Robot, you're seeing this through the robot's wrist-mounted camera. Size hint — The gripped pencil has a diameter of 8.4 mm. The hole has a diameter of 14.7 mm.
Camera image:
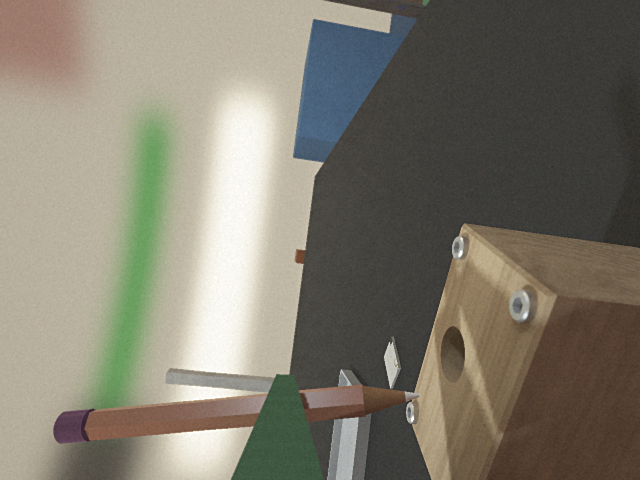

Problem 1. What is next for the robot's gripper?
Tilt the gripped pencil's rear end 11° toward the top of the picture and 15° toward the viewer, pivoting on its leading end. Move the gripped pencil 11.2 mm toward the top of the picture. Then slide it straight in.
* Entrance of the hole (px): [452, 353]
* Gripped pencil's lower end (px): [419, 395]
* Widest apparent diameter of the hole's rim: 56 px
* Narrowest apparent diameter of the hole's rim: 24 px
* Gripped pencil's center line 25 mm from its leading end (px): [323, 403]
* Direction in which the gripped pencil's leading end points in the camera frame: [0.99, -0.12, -0.09]
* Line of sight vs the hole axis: 65°
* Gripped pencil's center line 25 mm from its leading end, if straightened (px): [323, 386]
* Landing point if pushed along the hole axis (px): [451, 398]
